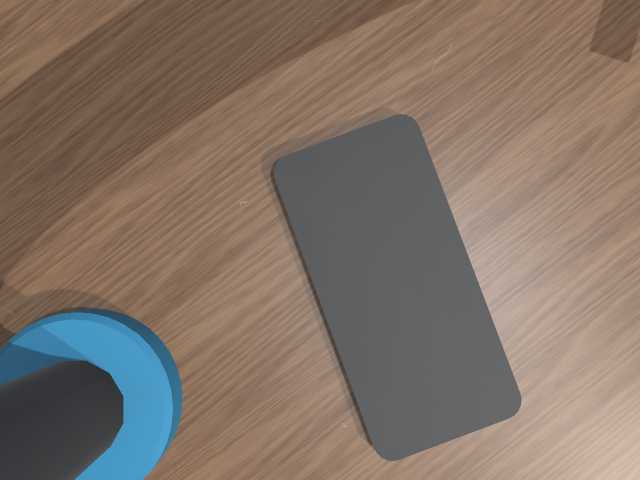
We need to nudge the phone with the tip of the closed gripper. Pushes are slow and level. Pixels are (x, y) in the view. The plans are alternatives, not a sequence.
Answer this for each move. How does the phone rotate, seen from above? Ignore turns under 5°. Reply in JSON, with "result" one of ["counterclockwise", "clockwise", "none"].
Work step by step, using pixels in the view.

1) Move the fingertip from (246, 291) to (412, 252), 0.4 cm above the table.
Center of mass: (395, 285)
Looking along the push, its line passes 1.3 cm left of the center of mass.
Pushing on the left turns it clockwise.
Answer: {"result": "clockwise"}

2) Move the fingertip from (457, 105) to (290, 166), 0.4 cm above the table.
Center of mass: (395, 285)
Looking along the push, its line passes 7.3 cm right of the center of mass.
Pushing on the right turns it counterclockwise.
Answer: {"result": "counterclockwise"}

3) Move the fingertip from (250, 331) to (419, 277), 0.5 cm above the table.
Center of mass: (395, 285)
The line of the push goes through the center of mass.
That leaves almost no lever to turn it.
Answer: {"result": "none"}

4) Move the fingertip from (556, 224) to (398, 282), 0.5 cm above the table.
Center of mass: (395, 285)
Looking along the push, its line passes 0.1 cm right of the center of mass.
That leaves almost no lever to turn it.
Answer: {"result": "none"}

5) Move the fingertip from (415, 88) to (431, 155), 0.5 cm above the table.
Center of mass: (395, 285)
Looking along the push, its line passes 3.3 cm left of the center of mass.
The fingertip meets that side 71° from head-on, so it slides along it, and the force ends up near the center of mass.
Answer: {"result": "none"}

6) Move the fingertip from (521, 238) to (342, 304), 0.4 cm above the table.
Center of mass: (395, 285)
The line of the push goes through the center of mass.
That leaves almost no lever to turn it.
Answer: {"result": "none"}

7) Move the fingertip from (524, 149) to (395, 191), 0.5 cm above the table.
Center of mass: (395, 285)
Looking along the push, its line passes 4.4 cm right of the center of mass.
Pushing on the right turns it counterclockwise.
Answer: {"result": "counterclockwise"}

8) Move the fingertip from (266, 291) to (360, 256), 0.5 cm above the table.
Center of mass: (395, 285)
Looking along the push, its line passes 1.9 cm left of the center of mass.
Pushing on the left turns it clockwise.
Answer: {"result": "clockwise"}
